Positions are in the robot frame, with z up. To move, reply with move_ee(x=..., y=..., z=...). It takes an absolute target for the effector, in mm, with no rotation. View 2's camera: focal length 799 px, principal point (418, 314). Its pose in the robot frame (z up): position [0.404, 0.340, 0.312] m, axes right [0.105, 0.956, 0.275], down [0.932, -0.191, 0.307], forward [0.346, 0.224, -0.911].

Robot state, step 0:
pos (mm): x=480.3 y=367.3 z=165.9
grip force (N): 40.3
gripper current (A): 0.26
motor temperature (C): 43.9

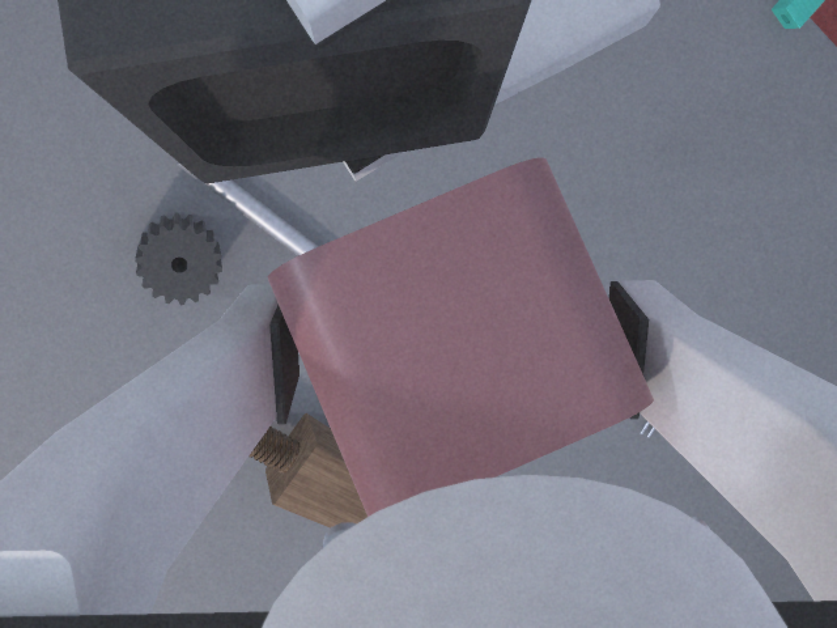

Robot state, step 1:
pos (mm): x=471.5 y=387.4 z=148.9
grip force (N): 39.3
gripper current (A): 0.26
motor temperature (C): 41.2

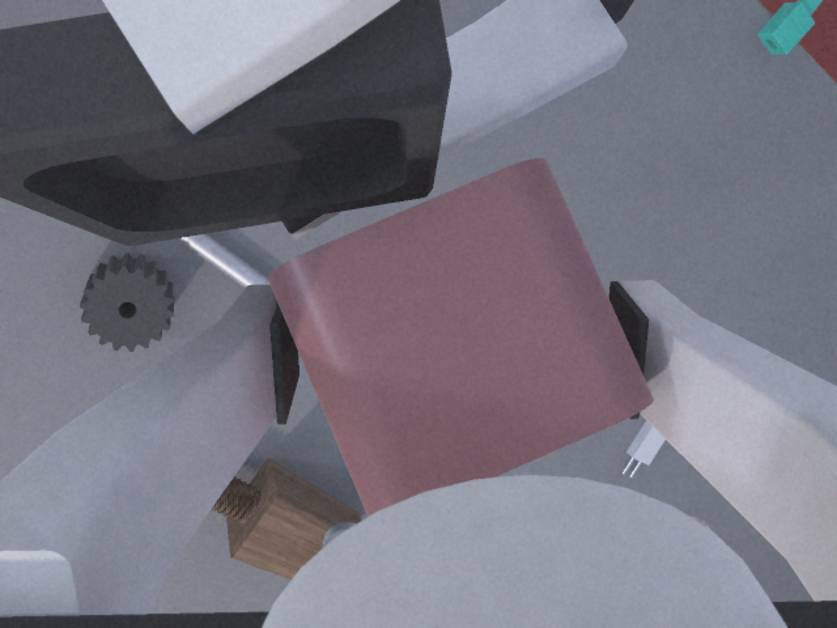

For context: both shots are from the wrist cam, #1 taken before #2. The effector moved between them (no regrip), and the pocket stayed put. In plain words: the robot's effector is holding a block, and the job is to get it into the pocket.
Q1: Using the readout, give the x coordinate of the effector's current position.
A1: 471.5 mm
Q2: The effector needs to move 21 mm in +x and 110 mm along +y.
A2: move_ee(x=492.5, y=497.4, z=148.9)
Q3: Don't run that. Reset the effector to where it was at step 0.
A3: move_ee(x=480.3, y=367.3, z=165.9)
